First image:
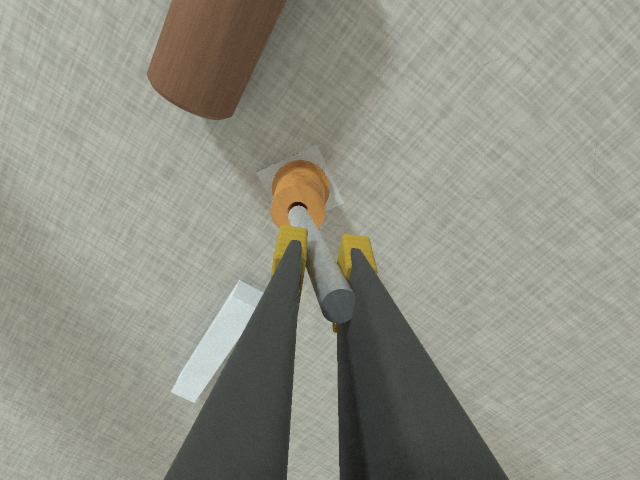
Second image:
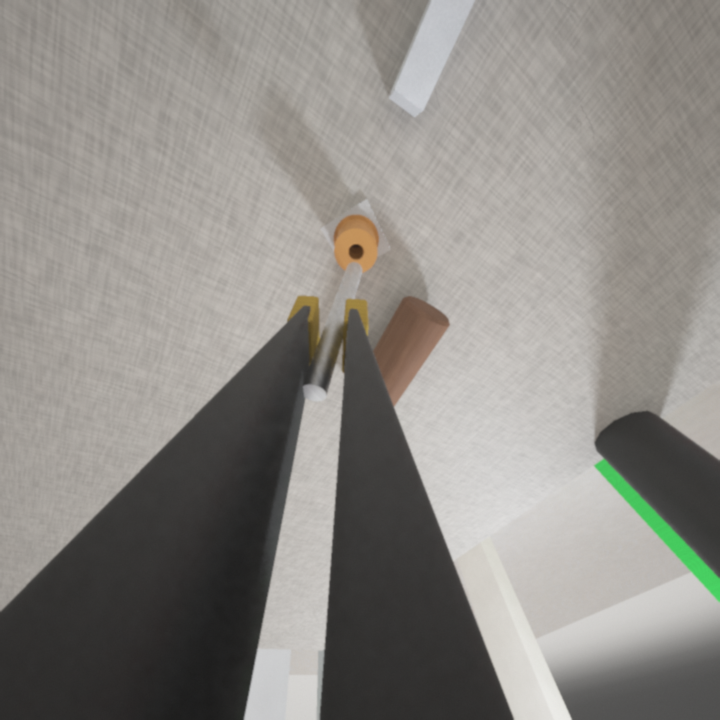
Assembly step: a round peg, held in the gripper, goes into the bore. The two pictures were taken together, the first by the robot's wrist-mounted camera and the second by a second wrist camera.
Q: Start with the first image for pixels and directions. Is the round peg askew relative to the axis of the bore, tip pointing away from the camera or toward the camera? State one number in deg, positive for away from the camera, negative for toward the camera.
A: 9.7

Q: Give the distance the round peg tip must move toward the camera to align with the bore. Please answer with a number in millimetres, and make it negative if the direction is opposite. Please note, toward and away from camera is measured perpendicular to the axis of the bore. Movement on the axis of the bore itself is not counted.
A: -3.9

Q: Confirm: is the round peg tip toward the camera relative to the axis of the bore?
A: yes

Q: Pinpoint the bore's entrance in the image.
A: (298, 211)

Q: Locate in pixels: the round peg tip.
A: (298, 215)

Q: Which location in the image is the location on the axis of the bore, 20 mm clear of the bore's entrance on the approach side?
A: (295, 234)

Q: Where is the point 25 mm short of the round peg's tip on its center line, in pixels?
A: (308, 237)

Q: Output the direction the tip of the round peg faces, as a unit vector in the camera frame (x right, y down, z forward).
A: [-0.16, -0.29, 0.94]

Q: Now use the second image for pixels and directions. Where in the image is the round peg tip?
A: (354, 269)

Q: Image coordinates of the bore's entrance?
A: (355, 252)

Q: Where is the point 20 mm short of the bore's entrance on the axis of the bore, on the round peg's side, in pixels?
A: (355, 265)

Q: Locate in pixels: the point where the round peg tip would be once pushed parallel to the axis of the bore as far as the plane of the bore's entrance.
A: (354, 260)

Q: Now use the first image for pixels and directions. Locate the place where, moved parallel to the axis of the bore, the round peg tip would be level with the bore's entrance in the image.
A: (300, 201)
